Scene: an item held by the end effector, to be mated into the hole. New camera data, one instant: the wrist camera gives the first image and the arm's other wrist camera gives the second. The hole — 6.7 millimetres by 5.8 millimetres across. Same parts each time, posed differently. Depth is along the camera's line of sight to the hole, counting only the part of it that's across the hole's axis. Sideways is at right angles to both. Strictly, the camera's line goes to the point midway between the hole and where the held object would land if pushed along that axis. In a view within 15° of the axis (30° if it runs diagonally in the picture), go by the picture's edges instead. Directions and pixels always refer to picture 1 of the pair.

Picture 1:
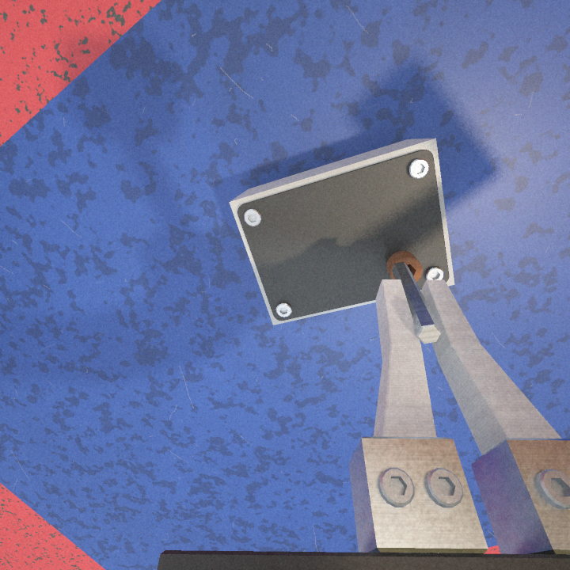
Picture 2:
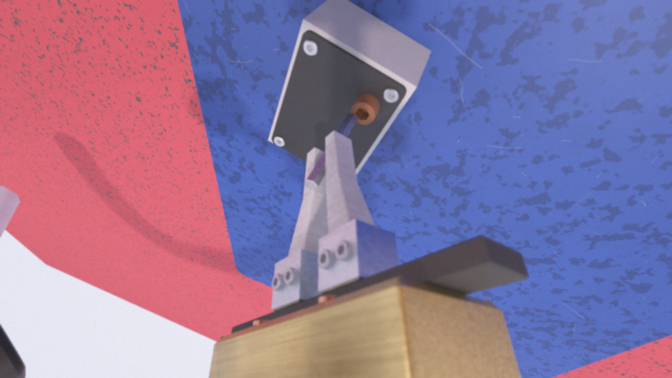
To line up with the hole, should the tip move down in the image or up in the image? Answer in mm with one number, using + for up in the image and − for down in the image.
-2
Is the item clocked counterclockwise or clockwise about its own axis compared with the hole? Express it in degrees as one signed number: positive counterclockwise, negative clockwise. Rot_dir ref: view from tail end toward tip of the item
-1
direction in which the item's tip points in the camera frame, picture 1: [0.15, -0.40, 0.90]
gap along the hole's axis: 3 mm

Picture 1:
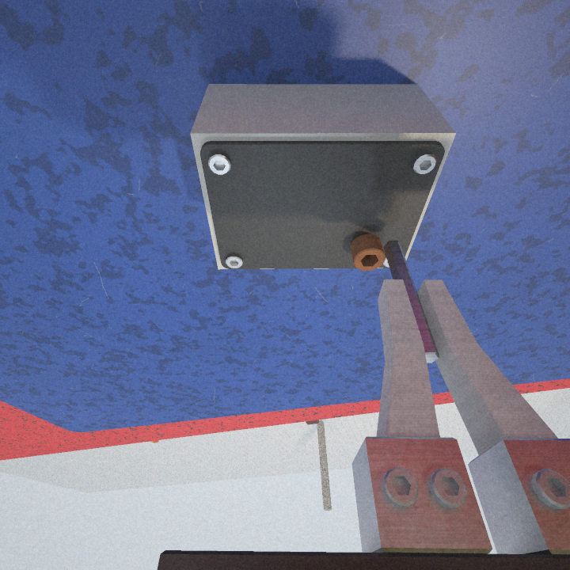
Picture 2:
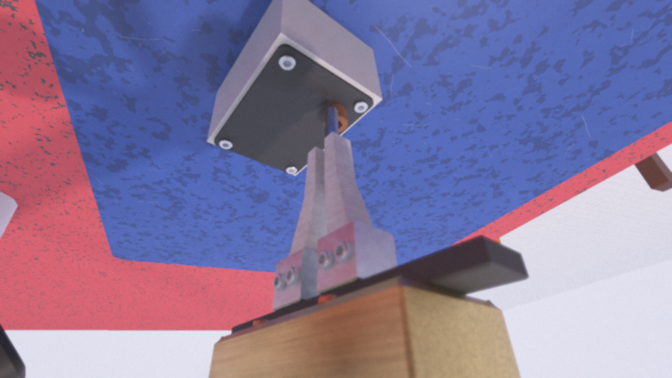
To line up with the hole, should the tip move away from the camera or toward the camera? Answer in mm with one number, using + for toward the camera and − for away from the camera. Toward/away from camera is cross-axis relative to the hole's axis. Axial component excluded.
-4
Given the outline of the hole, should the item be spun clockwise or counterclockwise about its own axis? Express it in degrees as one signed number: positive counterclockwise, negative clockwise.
-8
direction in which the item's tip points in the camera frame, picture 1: [0.01, -0.73, 0.68]
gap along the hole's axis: 0 mm
